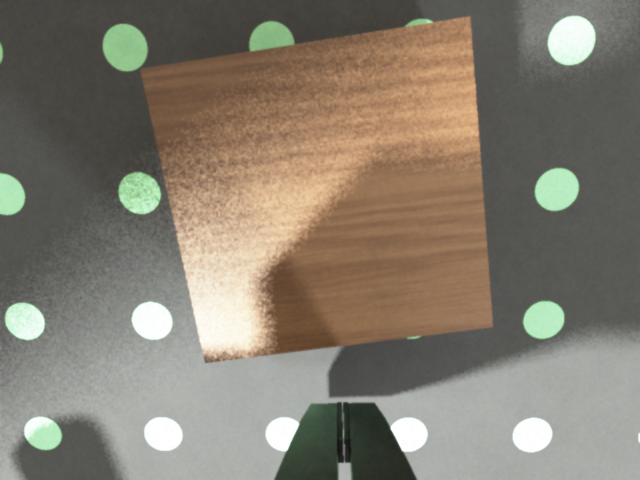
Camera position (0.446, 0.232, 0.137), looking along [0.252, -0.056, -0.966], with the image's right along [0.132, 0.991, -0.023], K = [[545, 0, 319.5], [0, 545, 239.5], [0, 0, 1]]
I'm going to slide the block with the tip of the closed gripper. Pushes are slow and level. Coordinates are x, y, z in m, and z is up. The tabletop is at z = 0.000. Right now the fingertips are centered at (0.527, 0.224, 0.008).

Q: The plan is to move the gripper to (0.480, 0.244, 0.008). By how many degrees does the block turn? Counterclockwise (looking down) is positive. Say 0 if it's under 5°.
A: 12
